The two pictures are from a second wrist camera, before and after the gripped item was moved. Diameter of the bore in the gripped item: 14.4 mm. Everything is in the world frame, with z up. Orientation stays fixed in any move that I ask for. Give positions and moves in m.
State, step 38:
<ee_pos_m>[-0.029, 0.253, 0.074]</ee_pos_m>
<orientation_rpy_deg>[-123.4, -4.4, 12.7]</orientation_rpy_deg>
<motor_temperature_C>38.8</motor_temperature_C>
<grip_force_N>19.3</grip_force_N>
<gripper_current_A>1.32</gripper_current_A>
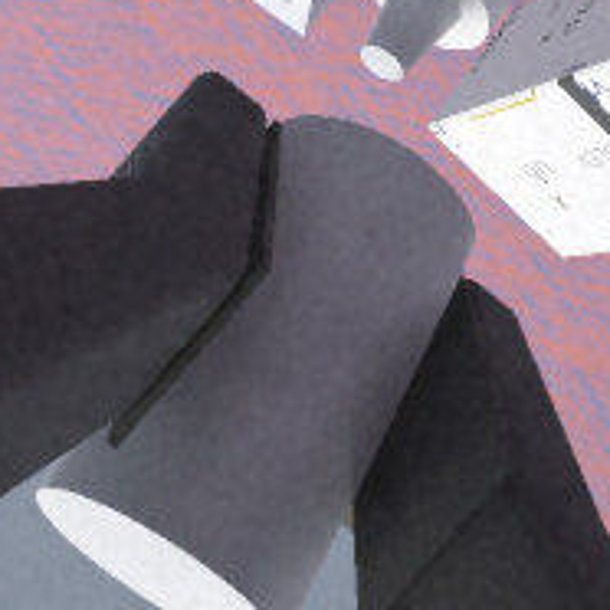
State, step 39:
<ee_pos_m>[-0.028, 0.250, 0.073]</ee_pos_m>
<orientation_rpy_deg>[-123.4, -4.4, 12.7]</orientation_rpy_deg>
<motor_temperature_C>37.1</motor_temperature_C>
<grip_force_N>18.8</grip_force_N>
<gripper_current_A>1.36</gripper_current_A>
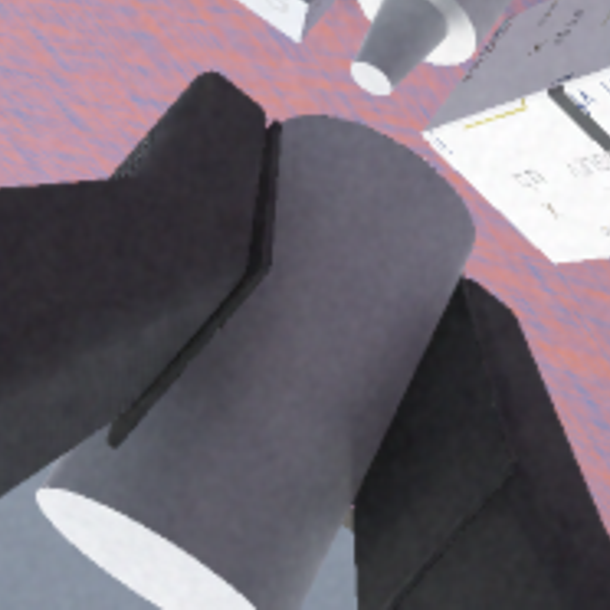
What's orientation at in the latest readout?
[-123.4, -4.4, 12.7]
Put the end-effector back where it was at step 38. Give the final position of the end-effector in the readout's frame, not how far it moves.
[-0.029, 0.253, 0.074]
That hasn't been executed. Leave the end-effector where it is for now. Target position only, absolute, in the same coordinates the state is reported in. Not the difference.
[-0.028, 0.250, 0.073]
